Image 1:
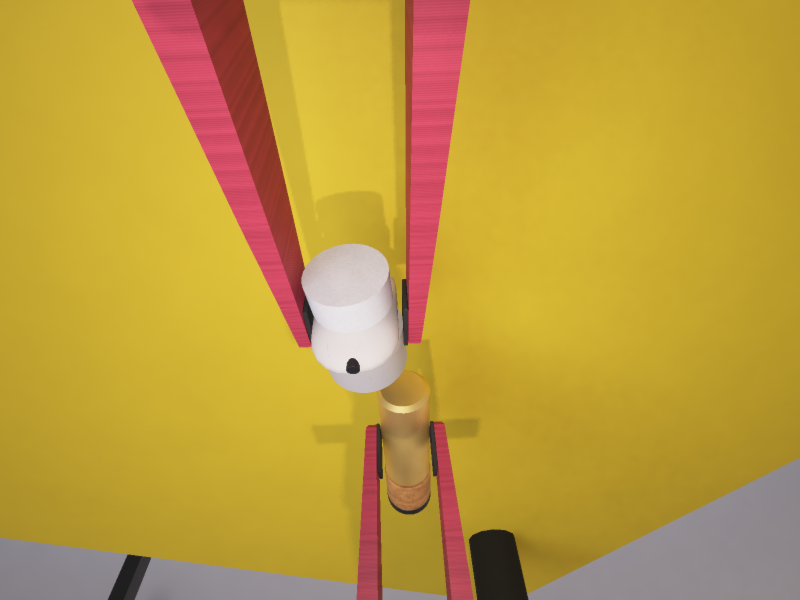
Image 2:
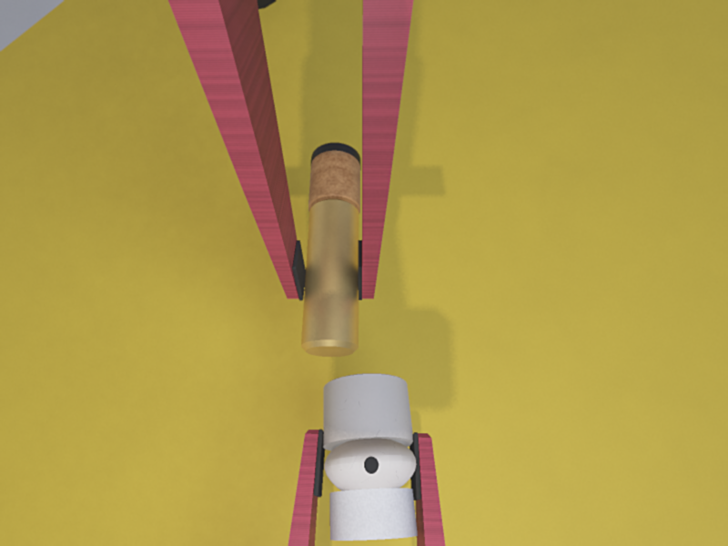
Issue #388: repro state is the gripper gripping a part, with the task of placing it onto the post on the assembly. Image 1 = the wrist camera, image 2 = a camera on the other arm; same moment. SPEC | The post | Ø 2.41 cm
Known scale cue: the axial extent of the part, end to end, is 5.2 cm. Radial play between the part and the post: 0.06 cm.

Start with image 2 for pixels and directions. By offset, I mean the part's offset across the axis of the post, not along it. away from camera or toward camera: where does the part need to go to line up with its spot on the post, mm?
toward camera, 6.6 mm
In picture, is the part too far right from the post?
Yes
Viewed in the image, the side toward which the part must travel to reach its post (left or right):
Left
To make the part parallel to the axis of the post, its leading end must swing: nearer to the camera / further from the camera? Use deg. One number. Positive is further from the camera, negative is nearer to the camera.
-9.3
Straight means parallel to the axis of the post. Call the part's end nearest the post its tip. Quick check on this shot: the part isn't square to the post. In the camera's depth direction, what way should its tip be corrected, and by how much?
Toward the camera, 9.3°
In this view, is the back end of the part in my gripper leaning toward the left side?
No
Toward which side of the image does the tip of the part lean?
Left
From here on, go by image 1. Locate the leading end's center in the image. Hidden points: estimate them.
(367, 357)
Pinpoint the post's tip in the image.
(402, 387)
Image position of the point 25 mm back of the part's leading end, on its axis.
(358, 322)
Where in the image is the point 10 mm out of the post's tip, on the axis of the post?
(402, 373)
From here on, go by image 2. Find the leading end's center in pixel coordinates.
(365, 387)
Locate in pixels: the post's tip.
(329, 351)
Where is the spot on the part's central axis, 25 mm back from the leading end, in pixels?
(368, 451)
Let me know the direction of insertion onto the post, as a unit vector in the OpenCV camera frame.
[0.01, -0.92, 0.39]
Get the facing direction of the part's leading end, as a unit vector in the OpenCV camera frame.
[-0.04, -0.84, 0.53]
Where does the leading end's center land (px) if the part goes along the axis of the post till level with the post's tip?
(365, 355)
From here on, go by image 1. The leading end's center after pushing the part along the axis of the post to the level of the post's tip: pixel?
(370, 377)
